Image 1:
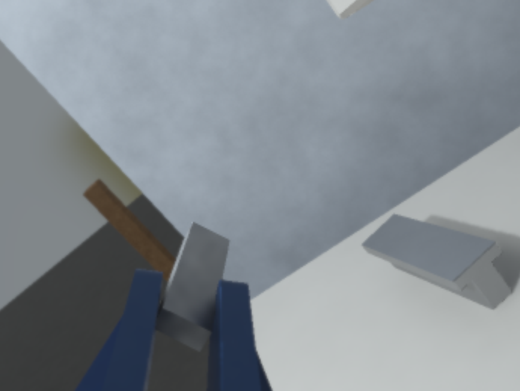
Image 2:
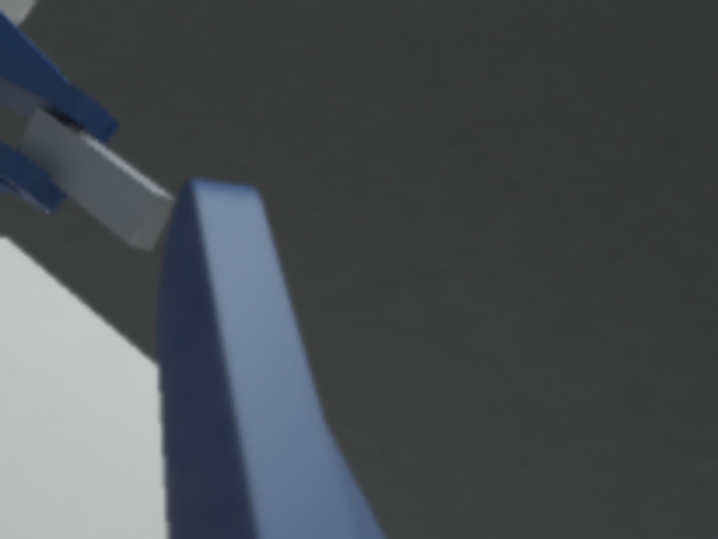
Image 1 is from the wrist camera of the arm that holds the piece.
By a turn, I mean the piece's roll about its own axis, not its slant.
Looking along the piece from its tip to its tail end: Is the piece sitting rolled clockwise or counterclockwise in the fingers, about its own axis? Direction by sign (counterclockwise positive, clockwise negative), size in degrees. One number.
19
